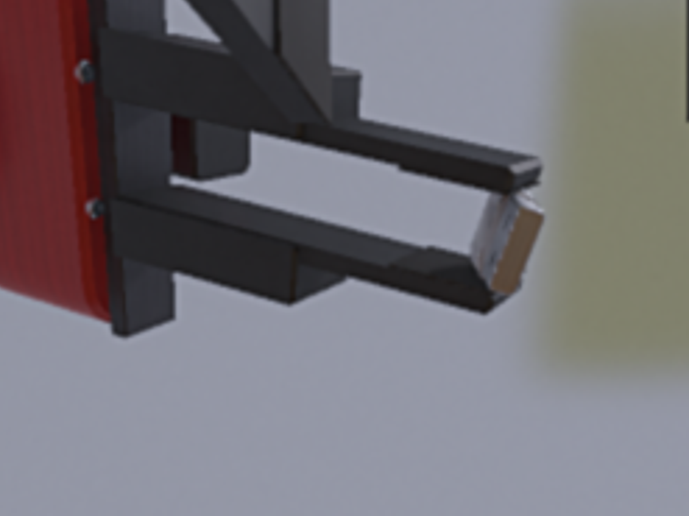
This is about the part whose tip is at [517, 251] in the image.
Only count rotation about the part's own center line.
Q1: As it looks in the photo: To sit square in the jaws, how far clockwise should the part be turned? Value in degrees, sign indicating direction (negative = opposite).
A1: -13
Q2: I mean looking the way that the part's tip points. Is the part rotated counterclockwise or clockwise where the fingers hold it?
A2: Counterclockwise
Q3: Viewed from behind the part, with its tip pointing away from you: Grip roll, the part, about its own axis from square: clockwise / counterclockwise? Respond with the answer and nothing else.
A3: Counterclockwise
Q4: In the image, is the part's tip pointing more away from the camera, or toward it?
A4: Toward
